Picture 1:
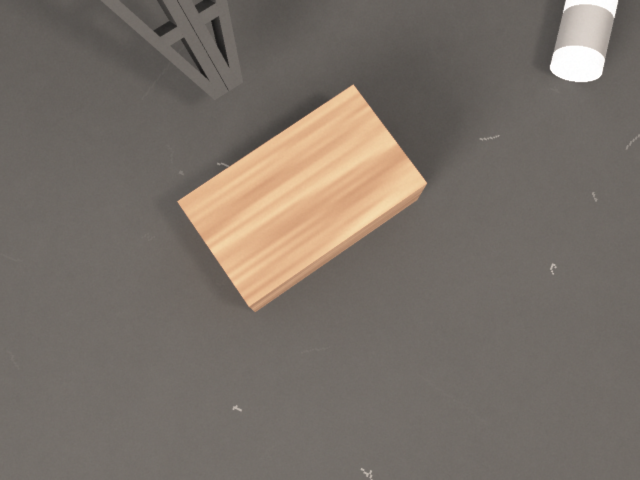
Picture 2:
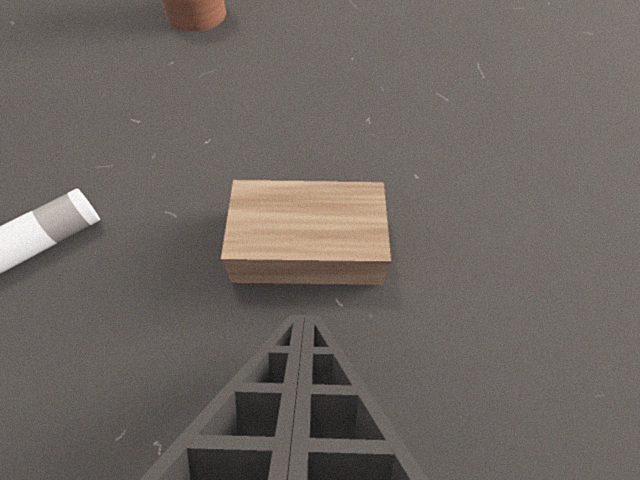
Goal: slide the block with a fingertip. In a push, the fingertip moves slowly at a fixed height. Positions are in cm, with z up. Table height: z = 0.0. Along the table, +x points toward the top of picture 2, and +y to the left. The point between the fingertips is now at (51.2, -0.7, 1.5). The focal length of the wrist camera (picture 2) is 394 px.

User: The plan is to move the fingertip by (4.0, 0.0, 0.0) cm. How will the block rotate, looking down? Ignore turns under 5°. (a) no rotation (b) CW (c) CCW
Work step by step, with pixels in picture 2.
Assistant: The push goes from (304, 327) to (306, 230).
In picture 2, it goes mostly up.
The center of mass is at (307, 232). Projected to the push's height, it's at (307, 226).
The push's line passes through the center of mass.
Pushing up, through the center of mass, slides it with almost no turn.
Answer: a
